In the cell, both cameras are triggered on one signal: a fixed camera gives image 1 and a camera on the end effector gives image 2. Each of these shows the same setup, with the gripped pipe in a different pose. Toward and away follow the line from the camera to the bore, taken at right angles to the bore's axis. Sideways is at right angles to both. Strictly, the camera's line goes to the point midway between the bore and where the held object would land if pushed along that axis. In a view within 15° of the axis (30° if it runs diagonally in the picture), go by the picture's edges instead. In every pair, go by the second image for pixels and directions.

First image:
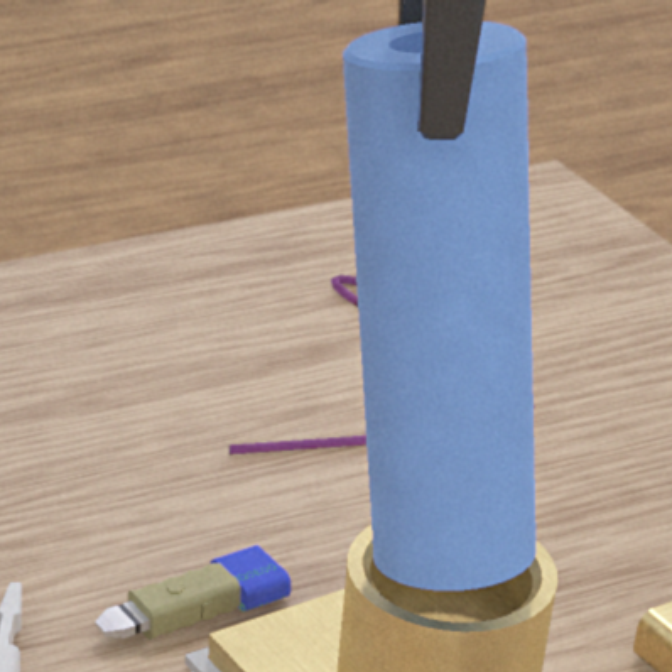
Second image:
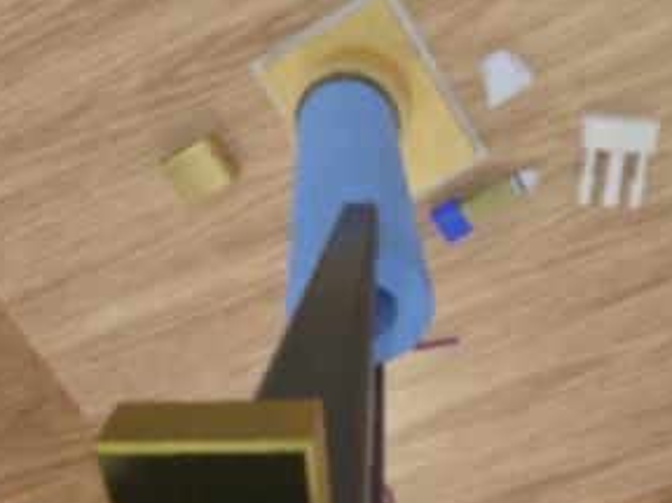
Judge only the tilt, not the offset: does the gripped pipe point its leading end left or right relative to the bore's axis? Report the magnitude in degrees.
10° left
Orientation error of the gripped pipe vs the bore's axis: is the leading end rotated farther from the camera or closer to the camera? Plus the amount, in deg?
5° closer
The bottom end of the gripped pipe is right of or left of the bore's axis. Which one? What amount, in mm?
0.0 mm
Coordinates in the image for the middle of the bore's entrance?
(347, 124)
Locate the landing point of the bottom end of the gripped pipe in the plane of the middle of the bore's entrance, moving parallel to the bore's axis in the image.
(347, 124)

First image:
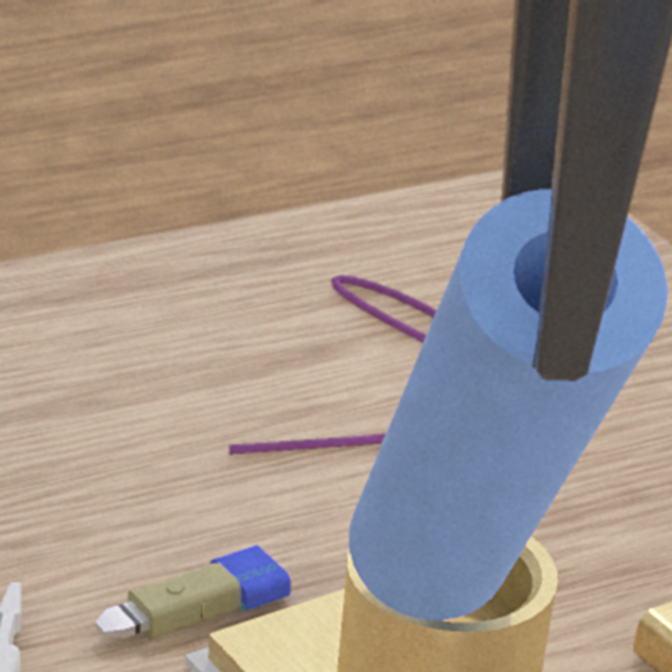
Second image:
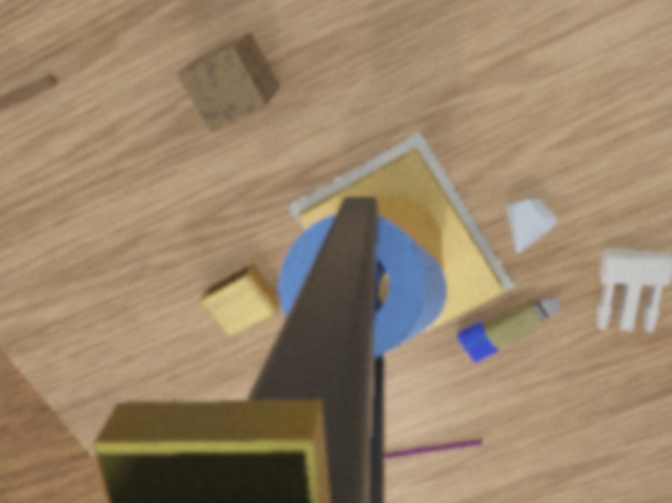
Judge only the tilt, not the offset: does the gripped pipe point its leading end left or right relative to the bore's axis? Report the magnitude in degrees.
7° right
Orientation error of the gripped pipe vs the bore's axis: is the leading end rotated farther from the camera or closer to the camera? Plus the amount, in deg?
31° farther
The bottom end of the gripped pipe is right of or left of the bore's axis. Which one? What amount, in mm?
6.5 mm right
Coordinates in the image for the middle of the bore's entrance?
(386, 288)
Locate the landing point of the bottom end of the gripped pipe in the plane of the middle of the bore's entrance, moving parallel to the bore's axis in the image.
(402, 278)

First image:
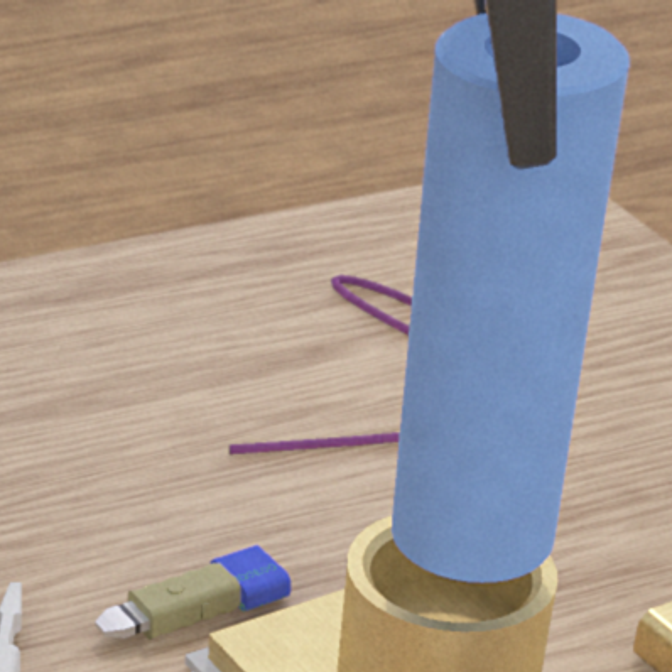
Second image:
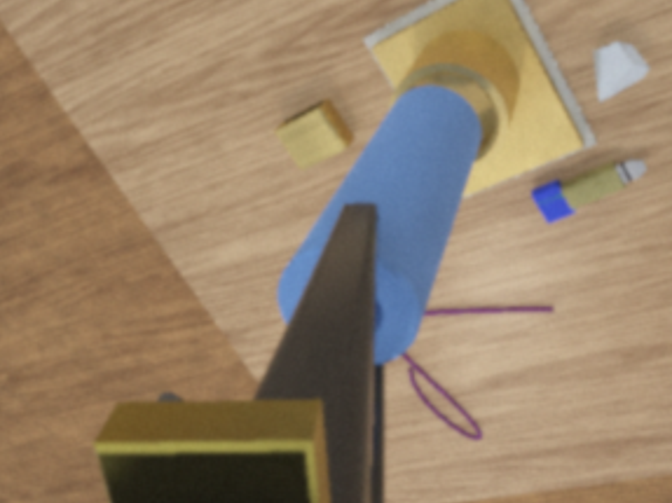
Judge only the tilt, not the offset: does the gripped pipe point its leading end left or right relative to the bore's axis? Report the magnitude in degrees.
0°
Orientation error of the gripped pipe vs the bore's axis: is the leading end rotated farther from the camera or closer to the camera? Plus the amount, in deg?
3° farther
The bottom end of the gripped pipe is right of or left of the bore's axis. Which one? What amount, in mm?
3.4 mm left
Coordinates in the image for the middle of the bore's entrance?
(447, 121)
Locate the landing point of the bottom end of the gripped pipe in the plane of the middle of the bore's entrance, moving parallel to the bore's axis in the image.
(438, 120)

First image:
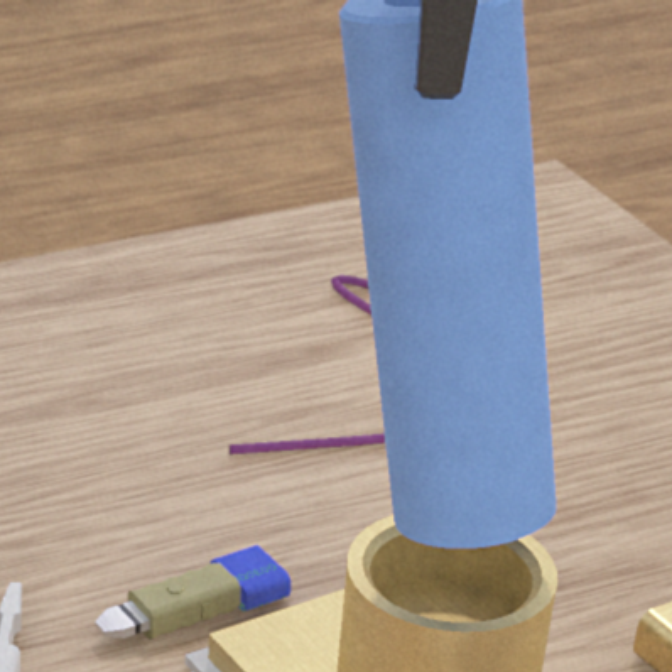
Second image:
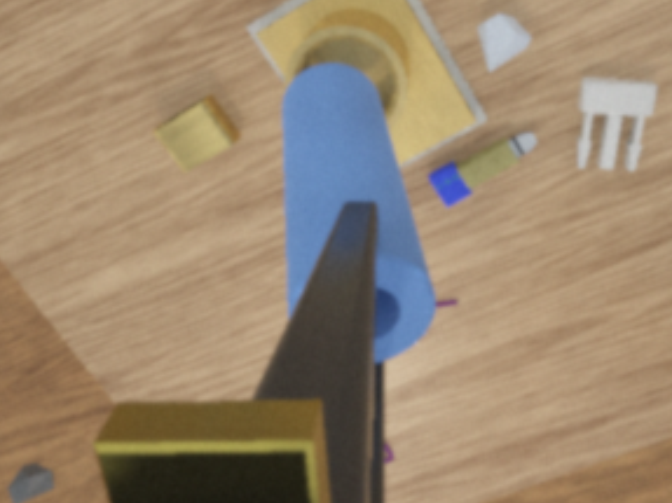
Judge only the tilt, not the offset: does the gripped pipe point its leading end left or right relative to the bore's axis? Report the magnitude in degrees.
13° left
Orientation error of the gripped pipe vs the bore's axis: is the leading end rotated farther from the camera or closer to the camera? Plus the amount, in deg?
5° closer
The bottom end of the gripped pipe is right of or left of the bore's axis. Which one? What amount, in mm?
2.0 mm left
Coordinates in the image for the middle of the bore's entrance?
(346, 88)
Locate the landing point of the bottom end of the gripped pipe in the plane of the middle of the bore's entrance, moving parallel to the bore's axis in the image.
(335, 100)

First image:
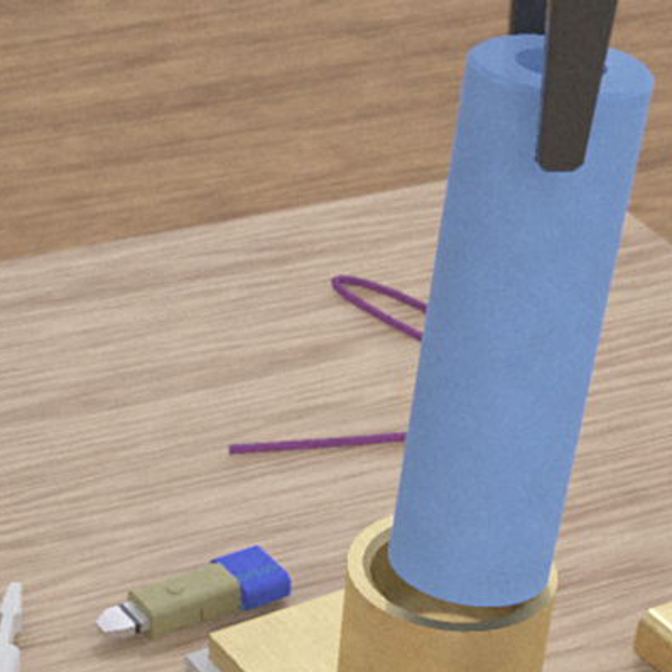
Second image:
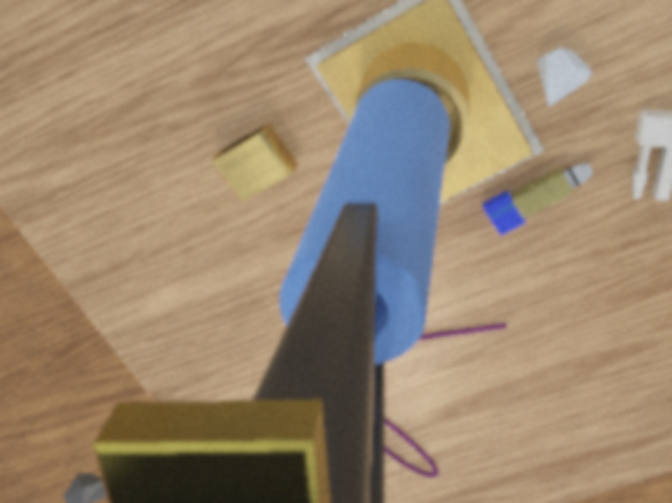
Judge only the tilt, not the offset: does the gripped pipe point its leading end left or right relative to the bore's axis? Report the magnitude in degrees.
2° right
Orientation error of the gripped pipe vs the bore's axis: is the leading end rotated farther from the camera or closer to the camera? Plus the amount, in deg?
4° closer
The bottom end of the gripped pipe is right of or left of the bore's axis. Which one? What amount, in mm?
3.6 mm left
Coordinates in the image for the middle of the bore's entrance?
(410, 128)
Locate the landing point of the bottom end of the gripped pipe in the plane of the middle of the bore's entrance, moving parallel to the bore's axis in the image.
(402, 122)
